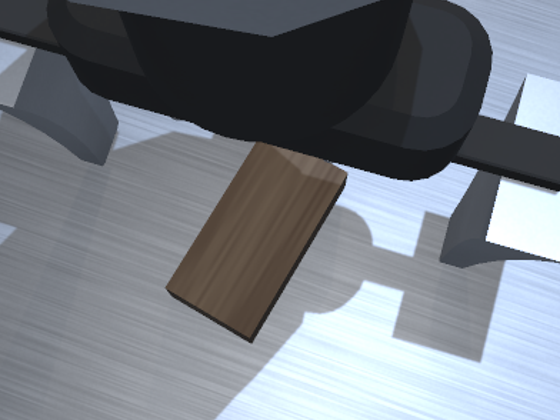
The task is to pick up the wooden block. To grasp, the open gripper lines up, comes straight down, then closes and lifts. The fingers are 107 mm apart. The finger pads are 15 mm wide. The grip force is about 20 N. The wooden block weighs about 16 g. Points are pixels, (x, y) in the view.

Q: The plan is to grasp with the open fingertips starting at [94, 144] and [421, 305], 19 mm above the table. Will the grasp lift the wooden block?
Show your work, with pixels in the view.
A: Way in: clear.
Between the pads: nothing. They close 3 mm short of it.
Answer: No.
